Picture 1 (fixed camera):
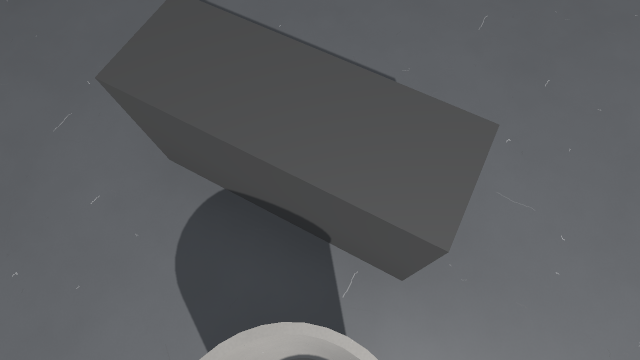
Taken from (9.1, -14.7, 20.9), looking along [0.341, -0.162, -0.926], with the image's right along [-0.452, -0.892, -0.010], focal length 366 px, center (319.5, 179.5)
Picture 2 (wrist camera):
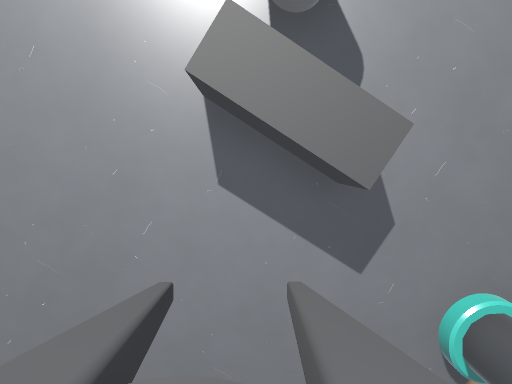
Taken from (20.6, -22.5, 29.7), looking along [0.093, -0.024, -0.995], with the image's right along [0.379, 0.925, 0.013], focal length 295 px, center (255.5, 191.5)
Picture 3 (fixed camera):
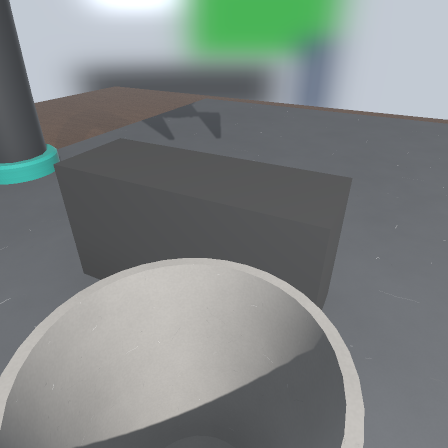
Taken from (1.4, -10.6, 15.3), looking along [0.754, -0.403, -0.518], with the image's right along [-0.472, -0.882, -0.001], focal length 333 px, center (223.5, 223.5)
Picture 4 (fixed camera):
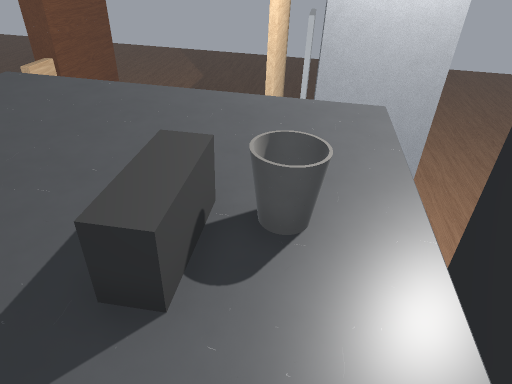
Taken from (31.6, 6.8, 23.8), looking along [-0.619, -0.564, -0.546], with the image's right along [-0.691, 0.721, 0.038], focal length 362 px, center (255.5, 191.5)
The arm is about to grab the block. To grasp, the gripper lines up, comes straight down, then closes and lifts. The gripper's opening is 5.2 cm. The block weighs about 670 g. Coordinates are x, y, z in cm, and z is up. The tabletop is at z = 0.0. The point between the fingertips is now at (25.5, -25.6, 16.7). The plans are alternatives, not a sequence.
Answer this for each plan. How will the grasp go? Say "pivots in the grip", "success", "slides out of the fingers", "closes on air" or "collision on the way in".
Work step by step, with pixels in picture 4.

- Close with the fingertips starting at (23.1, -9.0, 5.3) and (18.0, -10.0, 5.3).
Open fingertips: (162, 280) and (211, 239)
Their height above the table: 5.3 cm
Way in: clear.
Between the pads: nothing. They close 0.8 cm to the side of it.
Answer: closes on air

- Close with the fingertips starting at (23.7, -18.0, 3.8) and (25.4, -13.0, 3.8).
Open fingertips: (94, 238) and (104, 282)
Their height above the table: 3.8 cm
Way in: clear.
The fingers overlap it by 4.4 cm from their tips.
They meet a corner or a slope.
That's too steep for friction to hold.
Answer: slides out of the fingers
